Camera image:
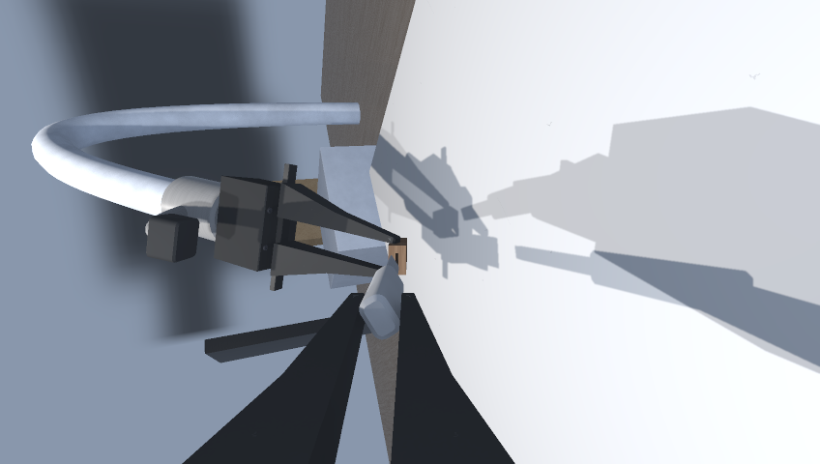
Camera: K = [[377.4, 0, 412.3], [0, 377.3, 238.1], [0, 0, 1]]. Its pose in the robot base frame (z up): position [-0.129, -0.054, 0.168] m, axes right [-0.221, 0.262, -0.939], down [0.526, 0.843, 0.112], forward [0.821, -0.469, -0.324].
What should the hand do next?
Roll the gripped item 32° clockwise, as seen from its rear end. Move the gripped item 0.7 mm to the right and 3.5 mm toward the bottom of the picture. Then push it straight in.
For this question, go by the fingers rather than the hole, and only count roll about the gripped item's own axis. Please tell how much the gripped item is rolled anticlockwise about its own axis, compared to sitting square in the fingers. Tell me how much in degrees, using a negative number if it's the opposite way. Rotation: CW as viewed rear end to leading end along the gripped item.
32
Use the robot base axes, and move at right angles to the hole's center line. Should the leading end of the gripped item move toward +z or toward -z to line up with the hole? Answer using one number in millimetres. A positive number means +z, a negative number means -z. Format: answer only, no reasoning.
-0.4
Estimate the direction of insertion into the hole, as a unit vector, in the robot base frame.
[0.77, -0.55, -0.33]
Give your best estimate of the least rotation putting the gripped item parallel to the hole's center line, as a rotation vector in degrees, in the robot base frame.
[0, 0, 0]
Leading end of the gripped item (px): (394, 260)
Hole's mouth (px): (397, 260)
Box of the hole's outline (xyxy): [395, 253, 398, 267]
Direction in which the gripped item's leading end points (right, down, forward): [-0.01, -0.10, 1.00]
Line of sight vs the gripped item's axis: 9°
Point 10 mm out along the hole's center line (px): (396, 262)
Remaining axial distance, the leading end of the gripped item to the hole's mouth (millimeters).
Hard to tell from nearly end-on: probably 13 to 43 mm. A look from the side would help.
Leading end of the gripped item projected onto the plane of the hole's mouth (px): (396, 255)
